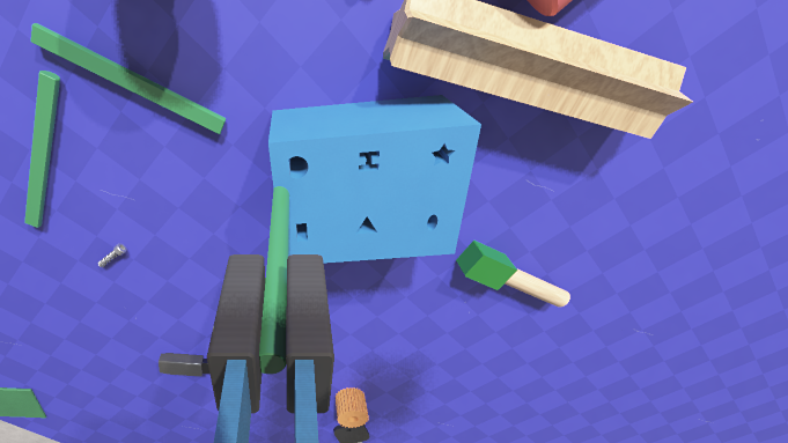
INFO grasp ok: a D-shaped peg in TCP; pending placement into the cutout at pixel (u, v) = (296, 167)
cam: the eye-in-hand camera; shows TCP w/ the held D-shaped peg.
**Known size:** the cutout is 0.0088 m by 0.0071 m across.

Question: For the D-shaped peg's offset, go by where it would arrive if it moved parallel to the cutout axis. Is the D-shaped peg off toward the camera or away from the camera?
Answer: away from the camera
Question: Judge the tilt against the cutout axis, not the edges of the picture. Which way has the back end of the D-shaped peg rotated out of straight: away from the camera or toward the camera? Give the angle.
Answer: Away from the camera, 2°
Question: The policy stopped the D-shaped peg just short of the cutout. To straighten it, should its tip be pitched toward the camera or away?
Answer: Its tip should be pitched away from the camera.
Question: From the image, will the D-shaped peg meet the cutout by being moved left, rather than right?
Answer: No
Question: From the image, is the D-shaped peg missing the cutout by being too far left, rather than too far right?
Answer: Yes
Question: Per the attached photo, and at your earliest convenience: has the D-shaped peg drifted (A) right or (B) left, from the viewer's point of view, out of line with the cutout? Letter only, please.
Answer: B
